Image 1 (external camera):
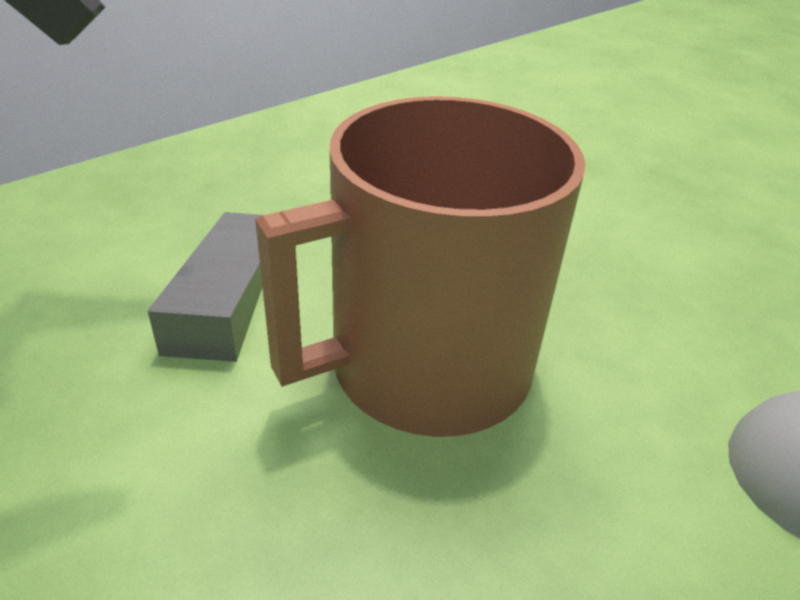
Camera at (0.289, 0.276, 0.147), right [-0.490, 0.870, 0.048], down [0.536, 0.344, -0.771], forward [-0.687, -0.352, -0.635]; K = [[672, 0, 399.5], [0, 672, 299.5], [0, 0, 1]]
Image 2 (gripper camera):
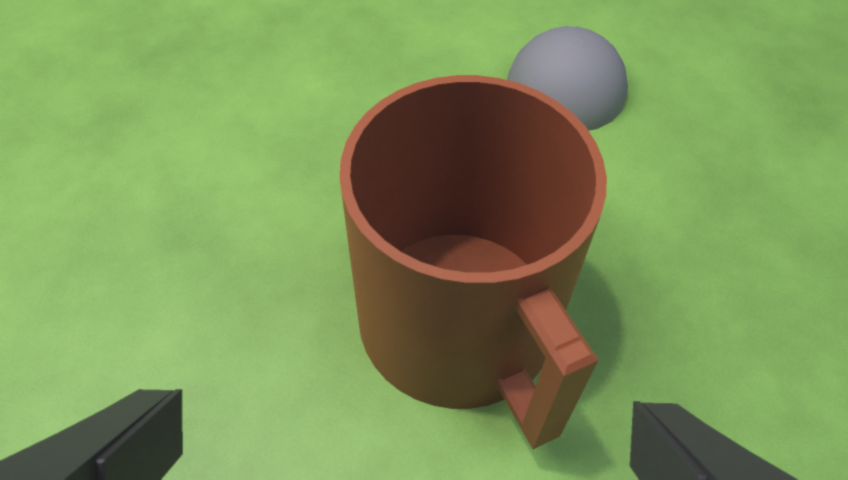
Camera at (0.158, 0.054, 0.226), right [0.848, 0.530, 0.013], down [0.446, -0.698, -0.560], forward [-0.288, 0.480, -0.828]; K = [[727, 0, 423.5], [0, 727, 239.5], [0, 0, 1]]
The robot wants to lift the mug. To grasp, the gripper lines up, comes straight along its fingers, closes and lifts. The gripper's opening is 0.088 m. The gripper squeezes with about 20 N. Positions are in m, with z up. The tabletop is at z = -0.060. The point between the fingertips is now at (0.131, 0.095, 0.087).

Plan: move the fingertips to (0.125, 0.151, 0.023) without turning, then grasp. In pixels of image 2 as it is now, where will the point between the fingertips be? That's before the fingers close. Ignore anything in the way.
(491, 340)

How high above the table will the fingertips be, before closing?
0.083 m

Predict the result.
It's held firmly, and lifts cleanly.

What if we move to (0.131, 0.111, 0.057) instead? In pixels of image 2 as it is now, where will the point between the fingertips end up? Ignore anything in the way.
(442, 417)

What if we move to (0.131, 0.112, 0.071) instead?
(448, 389)

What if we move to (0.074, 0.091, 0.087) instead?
(176, 304)

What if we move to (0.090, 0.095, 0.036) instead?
(280, 413)

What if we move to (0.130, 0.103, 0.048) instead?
(425, 454)
